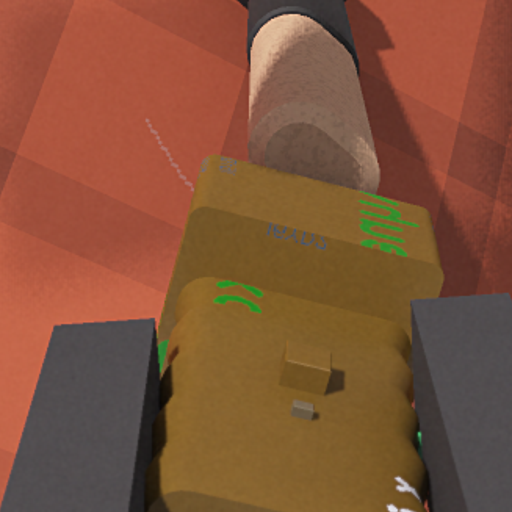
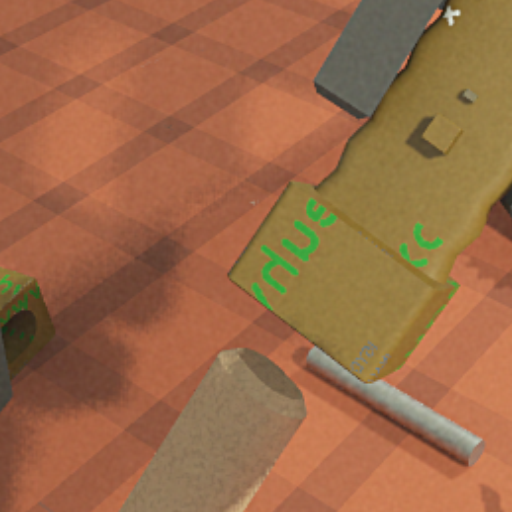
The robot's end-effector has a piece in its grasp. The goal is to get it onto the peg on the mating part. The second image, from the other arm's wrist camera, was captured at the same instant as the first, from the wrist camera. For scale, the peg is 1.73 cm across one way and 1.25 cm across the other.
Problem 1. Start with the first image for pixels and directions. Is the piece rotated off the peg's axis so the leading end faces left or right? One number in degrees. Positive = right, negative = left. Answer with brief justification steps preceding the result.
Leading end at (295, 268)
50 mm back along its center line: (288, 492)
If it were straight, that would be at (306, 483)
The difference has a component of 18.8 px left
At about 11.63 px/mm, that's 18.8 / 11.63 = 1.6 mm
Its rear end leans asin(1.6 / 50) = 2° that way, so its leading end points right
Answer: +2
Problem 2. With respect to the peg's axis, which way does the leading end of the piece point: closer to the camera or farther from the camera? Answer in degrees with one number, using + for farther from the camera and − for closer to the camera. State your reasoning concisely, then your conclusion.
If it were straight, the piece would be seen about 22° from end-on
It's seen about 23° from end-on
Its rear end leans 23 - 22 = 1° farther from the camera, so its leading end points closer to the camera
Answer: -1
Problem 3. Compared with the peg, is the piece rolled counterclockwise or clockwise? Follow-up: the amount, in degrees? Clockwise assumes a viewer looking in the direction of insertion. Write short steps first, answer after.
Across its leading end, its midline runs from (180, 240) to (407, 296)
Matched to the peg, that would run from (206, 194) to (380, 340)
So it's rolled about 27° counterclockwise
Answer: counterclockwise, 27 deg
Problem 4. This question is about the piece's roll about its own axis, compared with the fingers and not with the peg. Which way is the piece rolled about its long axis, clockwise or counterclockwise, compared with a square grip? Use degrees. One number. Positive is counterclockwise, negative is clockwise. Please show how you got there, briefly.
Across its leading end, its midline runs from (180, 240) to (407, 296)
Square in the fingers, that would run from (177, 274) to (412, 262)
So it's rolled about 18° clockwise
Answer: -18
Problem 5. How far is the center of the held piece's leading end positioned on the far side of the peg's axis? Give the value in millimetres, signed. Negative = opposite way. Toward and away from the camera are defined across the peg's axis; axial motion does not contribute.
+9.5
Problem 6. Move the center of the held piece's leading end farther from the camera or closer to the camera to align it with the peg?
closer
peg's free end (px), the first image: (314, 169)
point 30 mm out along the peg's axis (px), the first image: (324, 260)
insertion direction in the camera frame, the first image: [-0.07, -0.30, 0.95]
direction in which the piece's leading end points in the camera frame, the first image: [-0.03, -0.31, 0.95]
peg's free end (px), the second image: (269, 373)
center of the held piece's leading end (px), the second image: (317, 324)
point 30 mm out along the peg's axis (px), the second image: (377, 207)
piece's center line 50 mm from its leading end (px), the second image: (502, 60)
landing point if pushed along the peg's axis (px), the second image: (292, 364)
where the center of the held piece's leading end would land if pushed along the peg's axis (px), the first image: (294, 245)
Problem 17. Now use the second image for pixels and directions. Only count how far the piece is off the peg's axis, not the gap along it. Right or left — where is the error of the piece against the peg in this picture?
Right
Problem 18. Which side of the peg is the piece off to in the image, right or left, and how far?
Right, 2.1 mm
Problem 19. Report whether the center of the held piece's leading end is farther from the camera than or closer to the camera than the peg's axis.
farther
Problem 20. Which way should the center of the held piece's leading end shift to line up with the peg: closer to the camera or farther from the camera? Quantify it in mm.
closer, 9.8 mm
